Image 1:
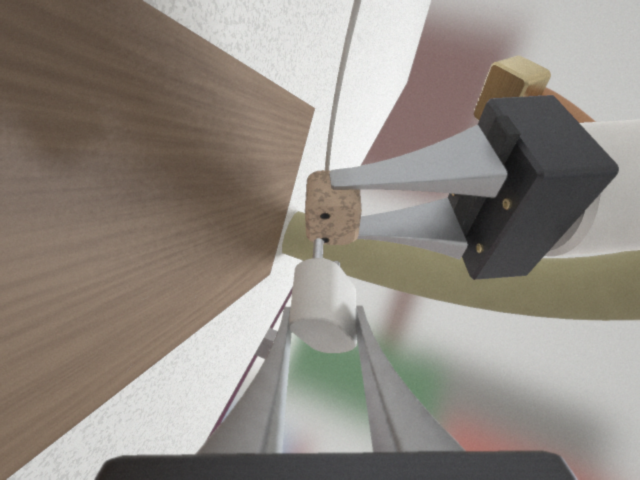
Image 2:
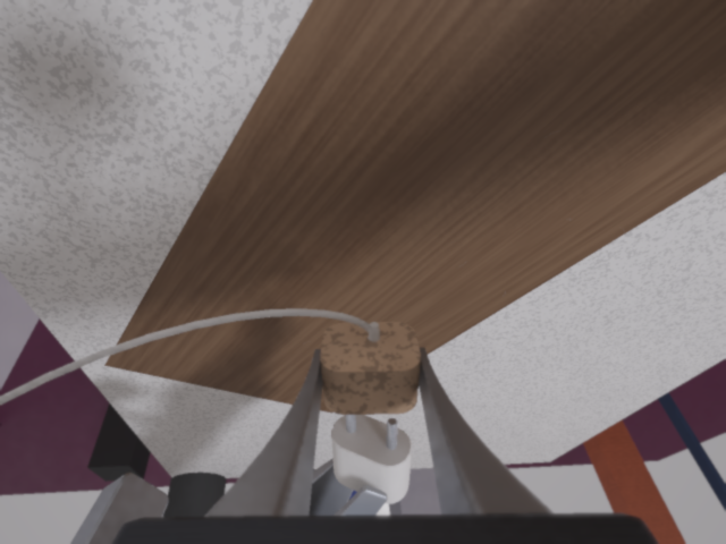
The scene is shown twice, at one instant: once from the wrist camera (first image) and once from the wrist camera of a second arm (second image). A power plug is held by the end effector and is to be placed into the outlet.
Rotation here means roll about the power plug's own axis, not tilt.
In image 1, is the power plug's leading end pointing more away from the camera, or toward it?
Away

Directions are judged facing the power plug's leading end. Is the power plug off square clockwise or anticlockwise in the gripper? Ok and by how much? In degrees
25.7 degrees clockwise
